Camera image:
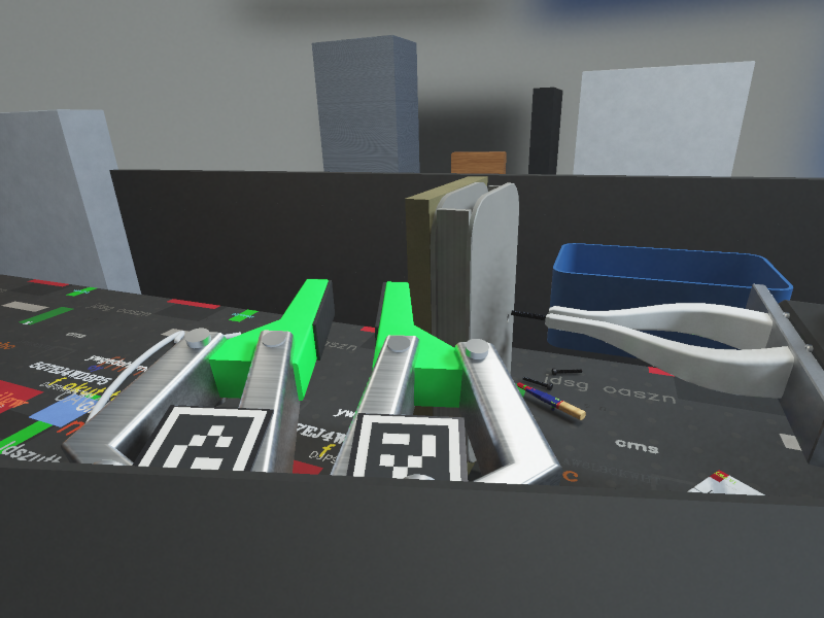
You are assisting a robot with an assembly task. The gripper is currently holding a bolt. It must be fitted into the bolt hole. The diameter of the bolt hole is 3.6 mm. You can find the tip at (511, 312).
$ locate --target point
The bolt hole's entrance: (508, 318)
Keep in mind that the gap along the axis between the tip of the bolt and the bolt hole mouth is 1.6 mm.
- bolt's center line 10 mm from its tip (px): (531, 315)
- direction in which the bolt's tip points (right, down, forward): [-0.91, -0.16, 0.38]
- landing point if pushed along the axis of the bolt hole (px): (508, 312)
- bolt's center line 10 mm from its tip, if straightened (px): (531, 315)
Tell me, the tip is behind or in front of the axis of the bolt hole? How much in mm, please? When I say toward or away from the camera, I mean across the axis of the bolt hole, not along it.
Can't tell exactly from this view: probably between 9.0 mm in front and 2.0 mm behind. I'd look again from closer, or from another side.
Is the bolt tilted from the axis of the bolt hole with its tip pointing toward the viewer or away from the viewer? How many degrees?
Unclear from this view: probably between 15 deg toward and 18 deg away. I'd look again from closer, or from another side.
